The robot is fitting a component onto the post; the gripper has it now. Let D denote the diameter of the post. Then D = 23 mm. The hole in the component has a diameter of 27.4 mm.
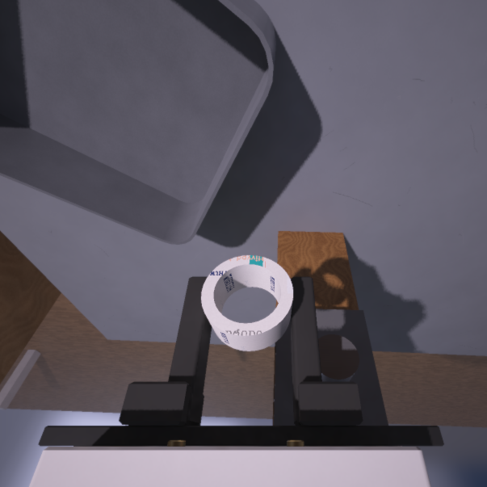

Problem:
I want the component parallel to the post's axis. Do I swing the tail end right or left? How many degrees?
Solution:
Left, 0.7 degrees
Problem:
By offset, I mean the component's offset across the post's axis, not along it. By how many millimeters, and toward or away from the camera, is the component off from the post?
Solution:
6.7 mm away from the camera.
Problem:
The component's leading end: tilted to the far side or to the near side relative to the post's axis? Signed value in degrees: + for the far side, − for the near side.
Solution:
+7.5
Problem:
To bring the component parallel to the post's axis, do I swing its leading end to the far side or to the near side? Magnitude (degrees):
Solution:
Near side, 7.5 degrees
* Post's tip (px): (335, 355)
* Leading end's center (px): (251, 312)
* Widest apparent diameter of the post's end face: 50 px
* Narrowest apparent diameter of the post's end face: 42 px
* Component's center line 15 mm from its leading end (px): (248, 296)
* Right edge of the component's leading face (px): (290, 318)
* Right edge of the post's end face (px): (359, 359)
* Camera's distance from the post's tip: 13.6 cm
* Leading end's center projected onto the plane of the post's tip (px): (252, 329)
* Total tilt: 7.5 degrees
